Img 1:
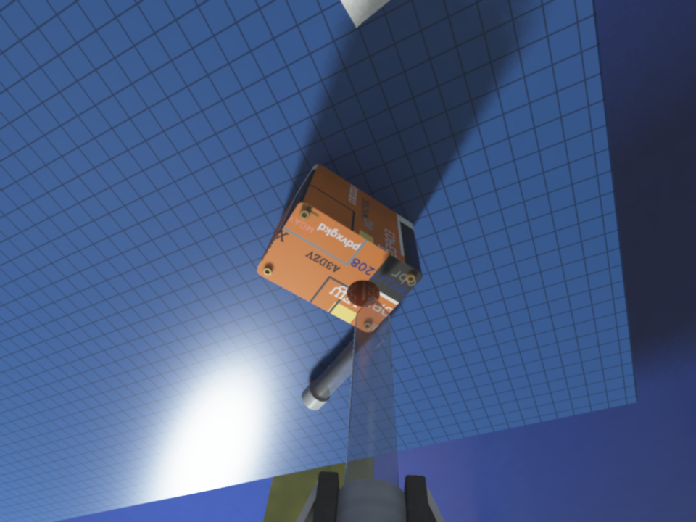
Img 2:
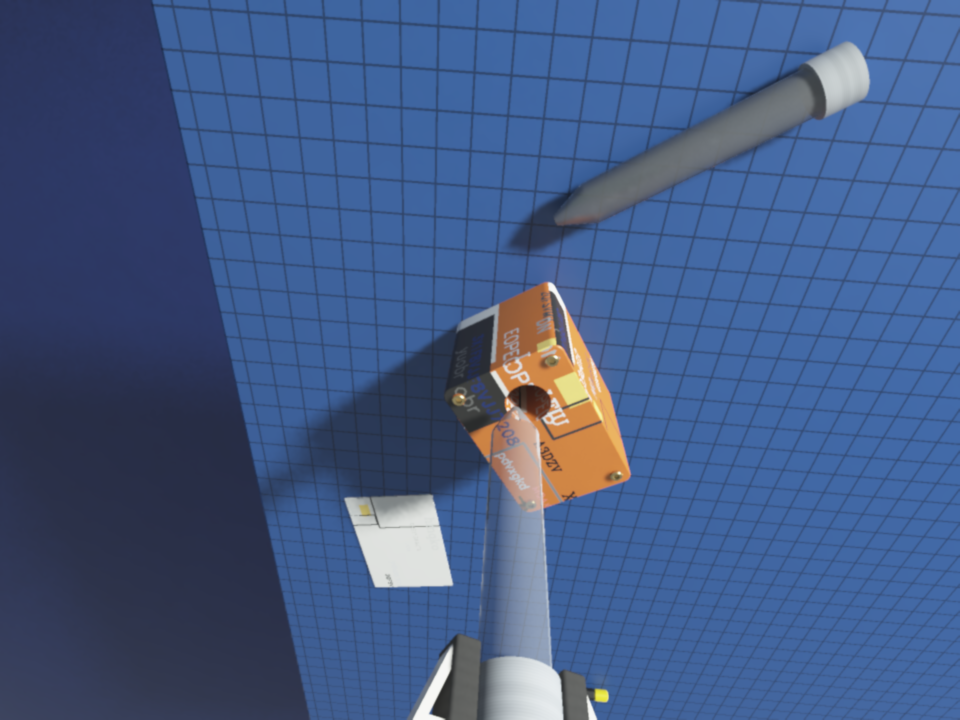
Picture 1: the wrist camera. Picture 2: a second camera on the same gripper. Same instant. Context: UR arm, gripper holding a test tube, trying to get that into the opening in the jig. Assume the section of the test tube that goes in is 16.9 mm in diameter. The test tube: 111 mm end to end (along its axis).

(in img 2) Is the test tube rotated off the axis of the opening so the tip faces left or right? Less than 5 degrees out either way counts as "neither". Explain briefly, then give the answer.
Tip at (515, 411)
50 mm back along its center line: (514, 513)
If it were straight, that would be at (514, 513)
The difference has a component of 0.0 px left
At about 3.38 px/mm, that's 0.0 / 3.38 = 0.0 mm
Its back end leans asin(0.0 / 50) = 0° that way
Answer: neither
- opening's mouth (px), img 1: (363, 293)
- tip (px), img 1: (372, 299)
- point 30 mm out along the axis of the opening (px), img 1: (361, 331)
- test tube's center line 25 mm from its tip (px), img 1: (372, 332)
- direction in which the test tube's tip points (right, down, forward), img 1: [0.06, -0.52, 0.85]
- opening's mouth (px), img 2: (528, 403)
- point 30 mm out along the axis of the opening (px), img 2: (529, 455)
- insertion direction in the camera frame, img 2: [0.06, -0.52, 0.85]
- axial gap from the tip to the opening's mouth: 6.8 mm
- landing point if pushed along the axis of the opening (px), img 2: (515, 400)
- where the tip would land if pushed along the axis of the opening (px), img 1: (372, 292)
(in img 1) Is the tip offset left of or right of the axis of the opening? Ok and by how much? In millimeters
5.1 mm right
